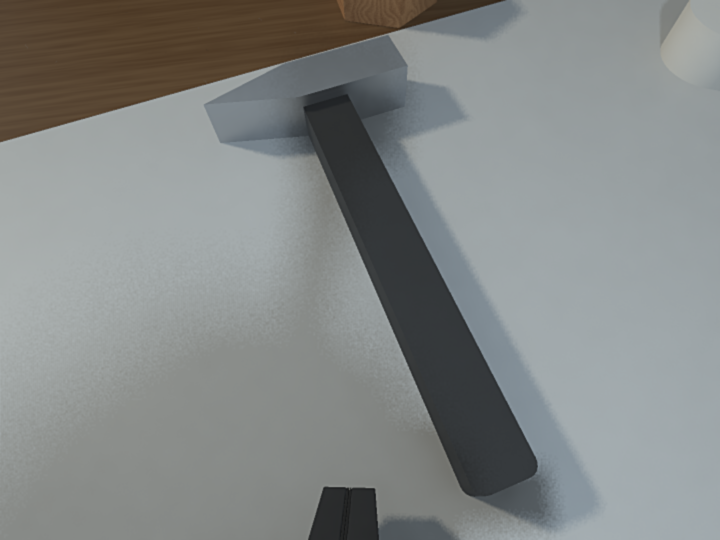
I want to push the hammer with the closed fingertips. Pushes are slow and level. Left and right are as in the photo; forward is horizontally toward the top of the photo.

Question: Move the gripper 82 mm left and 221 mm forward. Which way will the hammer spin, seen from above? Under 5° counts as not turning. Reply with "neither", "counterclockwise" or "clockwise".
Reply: clockwise
